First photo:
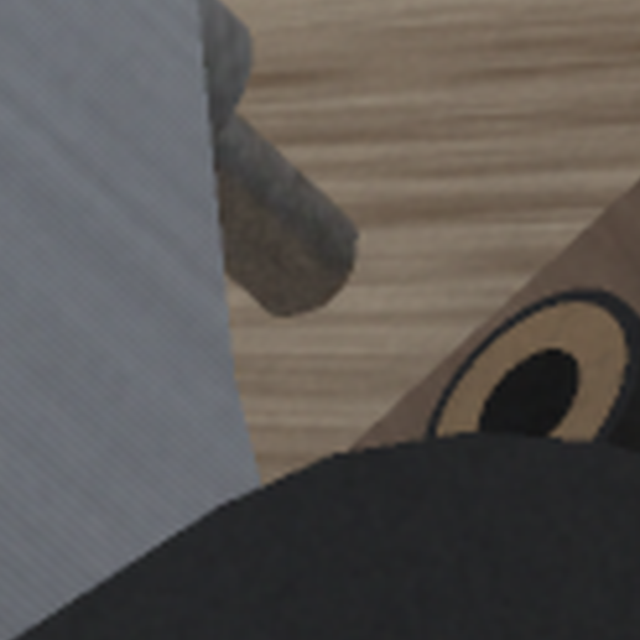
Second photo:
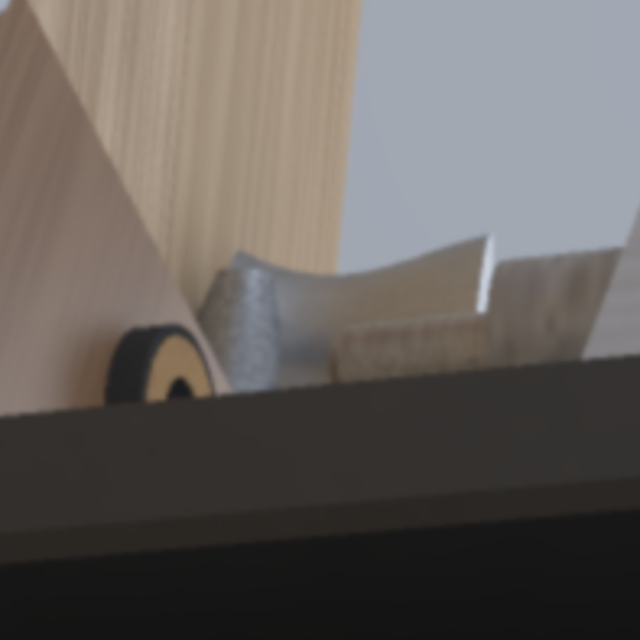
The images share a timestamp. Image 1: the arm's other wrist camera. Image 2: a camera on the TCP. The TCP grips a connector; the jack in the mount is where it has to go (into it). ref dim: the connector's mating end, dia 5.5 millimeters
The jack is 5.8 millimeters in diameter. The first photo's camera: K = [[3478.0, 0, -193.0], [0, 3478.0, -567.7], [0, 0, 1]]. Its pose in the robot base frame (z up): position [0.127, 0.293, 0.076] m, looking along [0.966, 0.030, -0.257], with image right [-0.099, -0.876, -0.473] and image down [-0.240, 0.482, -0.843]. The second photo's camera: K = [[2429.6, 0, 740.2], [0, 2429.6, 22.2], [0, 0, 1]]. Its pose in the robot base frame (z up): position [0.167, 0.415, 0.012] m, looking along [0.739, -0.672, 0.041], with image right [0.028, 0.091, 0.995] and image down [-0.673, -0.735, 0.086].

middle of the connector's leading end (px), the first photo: (322, 277)
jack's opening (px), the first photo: (528, 404)
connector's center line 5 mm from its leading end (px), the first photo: (246, 206)
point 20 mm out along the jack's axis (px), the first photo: (226, 122)
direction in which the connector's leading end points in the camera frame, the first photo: [0.70, 0.67, 0.24]
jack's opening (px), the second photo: (181, 422)
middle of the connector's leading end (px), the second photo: (340, 371)
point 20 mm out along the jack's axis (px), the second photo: (488, 390)
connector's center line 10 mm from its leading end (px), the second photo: (496, 355)
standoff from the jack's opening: 11.0 mm
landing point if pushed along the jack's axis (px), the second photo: (171, 389)
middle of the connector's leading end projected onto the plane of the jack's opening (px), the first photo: (485, 428)
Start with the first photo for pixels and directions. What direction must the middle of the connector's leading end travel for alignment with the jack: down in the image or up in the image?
up
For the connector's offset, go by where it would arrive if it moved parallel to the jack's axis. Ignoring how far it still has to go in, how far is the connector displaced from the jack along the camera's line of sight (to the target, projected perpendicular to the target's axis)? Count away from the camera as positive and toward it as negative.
+1.2 mm
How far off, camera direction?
1.2 mm too far from the camera.
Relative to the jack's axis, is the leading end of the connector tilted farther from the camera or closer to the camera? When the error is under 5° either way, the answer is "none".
none
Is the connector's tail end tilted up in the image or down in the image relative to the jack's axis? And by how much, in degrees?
0.0°
